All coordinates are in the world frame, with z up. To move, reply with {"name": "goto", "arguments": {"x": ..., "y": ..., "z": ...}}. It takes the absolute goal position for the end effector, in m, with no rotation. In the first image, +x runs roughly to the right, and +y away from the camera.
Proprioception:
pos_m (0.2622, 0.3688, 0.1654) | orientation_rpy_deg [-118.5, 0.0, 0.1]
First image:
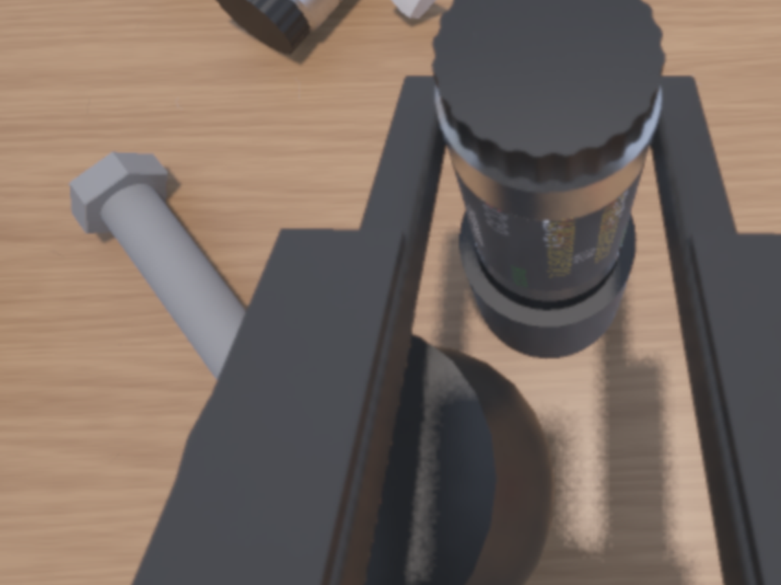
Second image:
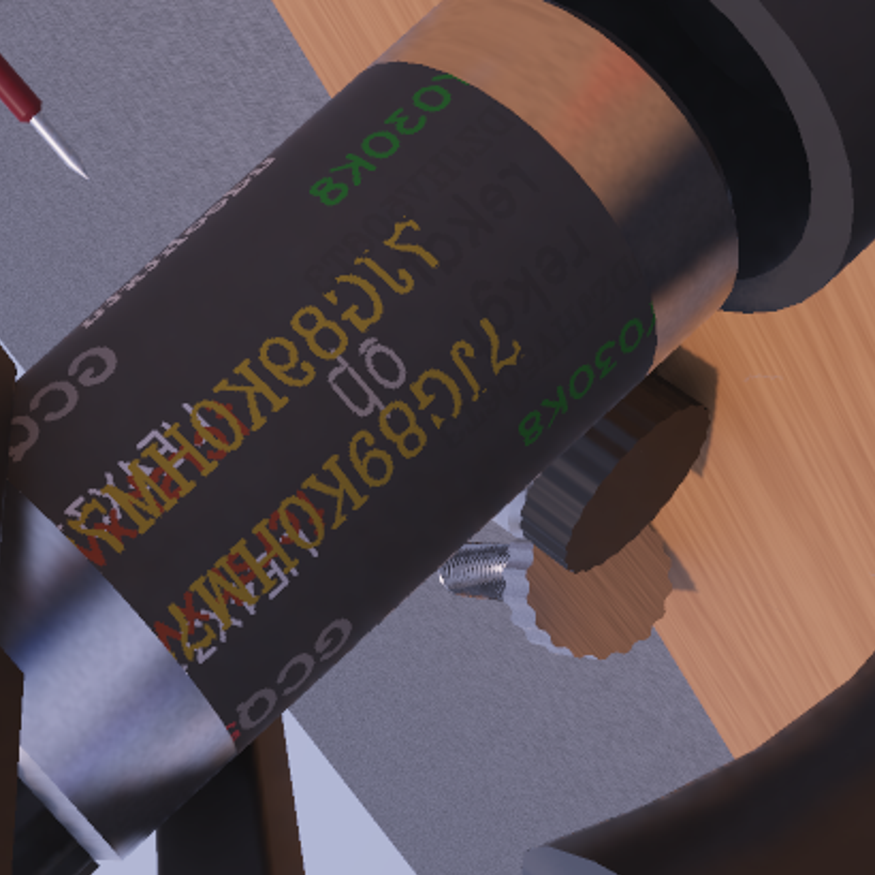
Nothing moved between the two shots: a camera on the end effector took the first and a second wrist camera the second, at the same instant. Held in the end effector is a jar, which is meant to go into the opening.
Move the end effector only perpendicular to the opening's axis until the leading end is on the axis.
{"name": "goto", "arguments": {"x": 0.2618, "y": 0.3685, "z": 0.1654}}

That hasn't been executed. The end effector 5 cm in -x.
{"name": "goto", "arguments": {"x": 0.2122, "y": 0.3688, "z": 0.1654}}
